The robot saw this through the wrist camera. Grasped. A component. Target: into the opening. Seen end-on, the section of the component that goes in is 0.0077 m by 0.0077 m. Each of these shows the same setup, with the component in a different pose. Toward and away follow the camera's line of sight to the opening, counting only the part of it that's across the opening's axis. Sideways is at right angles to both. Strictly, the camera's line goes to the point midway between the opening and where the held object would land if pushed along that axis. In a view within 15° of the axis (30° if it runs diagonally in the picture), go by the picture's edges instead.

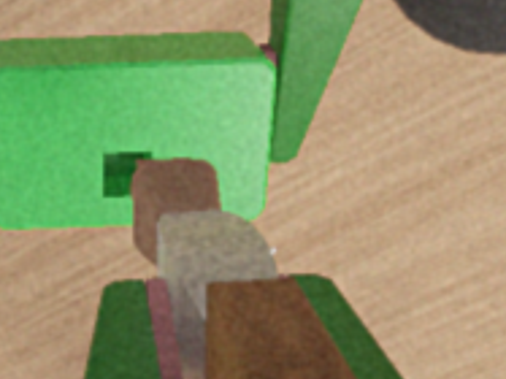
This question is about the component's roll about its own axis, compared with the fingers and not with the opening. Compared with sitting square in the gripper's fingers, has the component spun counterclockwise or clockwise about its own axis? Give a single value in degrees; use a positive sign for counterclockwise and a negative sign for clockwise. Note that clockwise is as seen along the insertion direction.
2
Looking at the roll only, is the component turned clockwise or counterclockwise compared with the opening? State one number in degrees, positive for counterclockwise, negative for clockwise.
2
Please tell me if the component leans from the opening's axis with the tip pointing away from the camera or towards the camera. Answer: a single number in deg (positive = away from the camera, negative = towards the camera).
1
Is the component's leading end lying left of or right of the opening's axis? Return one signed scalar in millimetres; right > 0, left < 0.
4.7
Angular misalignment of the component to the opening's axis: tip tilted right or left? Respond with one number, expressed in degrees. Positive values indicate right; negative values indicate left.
-1
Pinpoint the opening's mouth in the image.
x=127, y=174

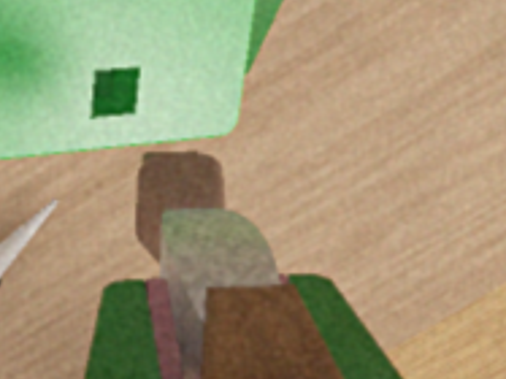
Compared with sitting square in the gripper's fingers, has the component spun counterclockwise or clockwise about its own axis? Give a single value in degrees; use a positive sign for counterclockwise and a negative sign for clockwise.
0
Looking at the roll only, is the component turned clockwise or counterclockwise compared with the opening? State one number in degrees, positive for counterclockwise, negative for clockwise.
4
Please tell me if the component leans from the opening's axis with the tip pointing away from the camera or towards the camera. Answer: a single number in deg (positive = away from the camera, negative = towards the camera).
15
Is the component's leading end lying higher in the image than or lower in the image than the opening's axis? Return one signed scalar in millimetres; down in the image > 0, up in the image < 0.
4.5
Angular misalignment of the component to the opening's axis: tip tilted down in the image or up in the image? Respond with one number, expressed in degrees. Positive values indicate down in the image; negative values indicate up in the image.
-12
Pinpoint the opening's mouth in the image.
x=115, y=92

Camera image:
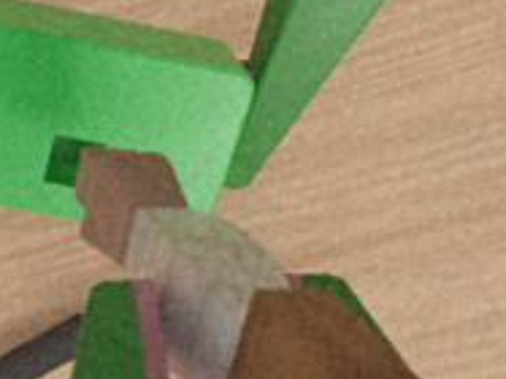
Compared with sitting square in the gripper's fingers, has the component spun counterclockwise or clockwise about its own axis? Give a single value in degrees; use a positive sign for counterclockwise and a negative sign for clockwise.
-11
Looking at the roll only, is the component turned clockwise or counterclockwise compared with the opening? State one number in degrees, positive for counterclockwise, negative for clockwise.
3
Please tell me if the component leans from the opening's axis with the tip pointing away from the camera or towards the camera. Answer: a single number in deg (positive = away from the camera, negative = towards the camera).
-6
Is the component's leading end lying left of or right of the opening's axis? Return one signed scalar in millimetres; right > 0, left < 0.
3.8
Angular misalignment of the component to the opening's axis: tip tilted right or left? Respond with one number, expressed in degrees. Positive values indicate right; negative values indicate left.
-14
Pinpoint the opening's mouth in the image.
x=74, y=163

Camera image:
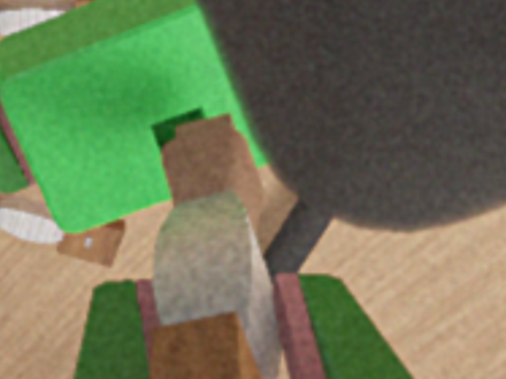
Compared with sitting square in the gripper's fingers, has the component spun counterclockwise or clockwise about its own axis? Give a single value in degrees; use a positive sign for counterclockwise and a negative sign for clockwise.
21
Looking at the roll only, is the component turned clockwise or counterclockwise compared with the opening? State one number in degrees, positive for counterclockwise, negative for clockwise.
1
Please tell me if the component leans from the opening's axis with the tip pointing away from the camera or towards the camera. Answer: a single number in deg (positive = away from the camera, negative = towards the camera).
0
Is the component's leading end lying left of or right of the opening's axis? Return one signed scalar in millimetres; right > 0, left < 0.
3.4
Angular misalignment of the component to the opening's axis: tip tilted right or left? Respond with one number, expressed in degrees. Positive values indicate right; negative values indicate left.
12
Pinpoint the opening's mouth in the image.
x=184, y=138

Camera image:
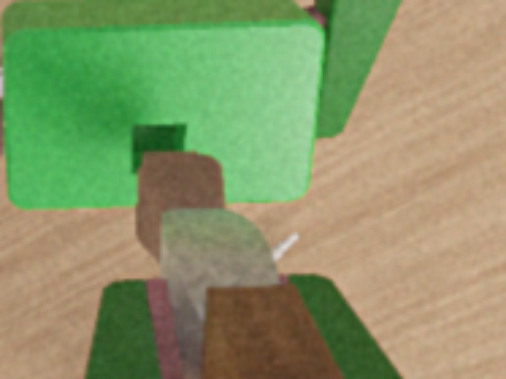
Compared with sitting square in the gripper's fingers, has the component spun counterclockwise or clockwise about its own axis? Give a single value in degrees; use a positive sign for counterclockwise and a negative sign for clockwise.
0
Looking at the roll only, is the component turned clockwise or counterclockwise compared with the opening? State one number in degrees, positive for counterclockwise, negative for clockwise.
0
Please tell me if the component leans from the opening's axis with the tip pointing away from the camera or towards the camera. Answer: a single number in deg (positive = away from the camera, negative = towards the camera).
0
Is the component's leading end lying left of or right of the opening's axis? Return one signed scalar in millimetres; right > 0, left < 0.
0.0
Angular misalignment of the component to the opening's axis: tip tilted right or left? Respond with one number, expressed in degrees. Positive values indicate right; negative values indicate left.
0
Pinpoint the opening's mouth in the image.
x=158, y=149

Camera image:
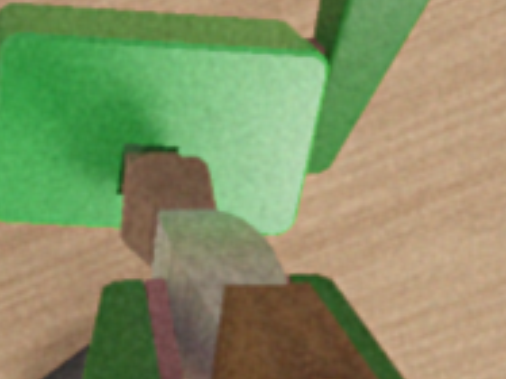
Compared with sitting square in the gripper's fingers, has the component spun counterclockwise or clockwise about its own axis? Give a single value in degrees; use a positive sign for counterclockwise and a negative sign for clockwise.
-4
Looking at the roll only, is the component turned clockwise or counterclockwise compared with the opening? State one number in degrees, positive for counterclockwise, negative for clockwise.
3
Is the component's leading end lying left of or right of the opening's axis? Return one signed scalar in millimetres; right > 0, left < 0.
0.0
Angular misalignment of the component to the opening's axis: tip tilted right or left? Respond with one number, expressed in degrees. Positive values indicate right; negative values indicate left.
-2
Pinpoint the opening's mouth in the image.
x=147, y=170

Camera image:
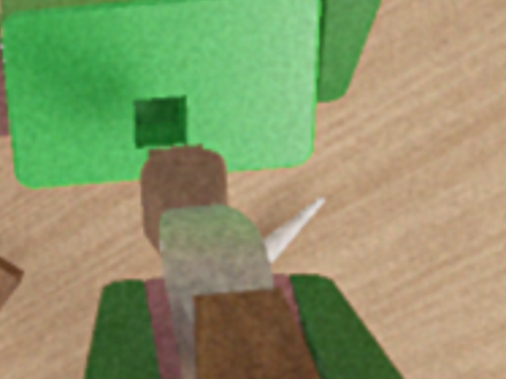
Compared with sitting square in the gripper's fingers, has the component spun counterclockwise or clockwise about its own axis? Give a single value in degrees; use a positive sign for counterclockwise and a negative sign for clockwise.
5
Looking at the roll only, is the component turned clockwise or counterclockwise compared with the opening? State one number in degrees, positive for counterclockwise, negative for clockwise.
1
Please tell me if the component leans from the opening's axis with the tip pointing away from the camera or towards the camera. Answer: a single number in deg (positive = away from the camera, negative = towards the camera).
0
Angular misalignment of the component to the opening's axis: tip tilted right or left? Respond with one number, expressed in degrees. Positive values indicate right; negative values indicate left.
1
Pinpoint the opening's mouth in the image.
x=160, y=122

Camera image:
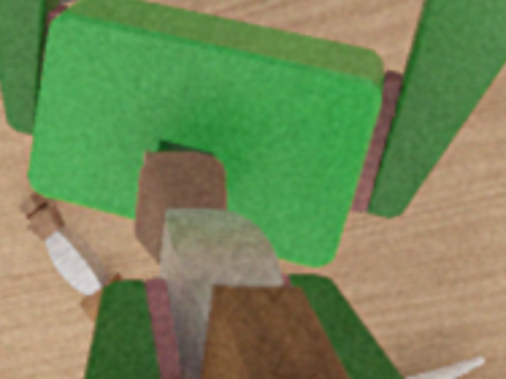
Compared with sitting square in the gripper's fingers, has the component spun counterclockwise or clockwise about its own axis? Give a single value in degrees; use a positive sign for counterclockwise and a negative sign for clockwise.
-4
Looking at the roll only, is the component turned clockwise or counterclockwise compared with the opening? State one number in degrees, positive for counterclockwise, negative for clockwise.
5
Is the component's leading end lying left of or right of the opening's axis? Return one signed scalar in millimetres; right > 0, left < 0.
-1.4
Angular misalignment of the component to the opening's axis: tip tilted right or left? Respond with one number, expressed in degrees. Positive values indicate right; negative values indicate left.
-20
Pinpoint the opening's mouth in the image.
x=181, y=171
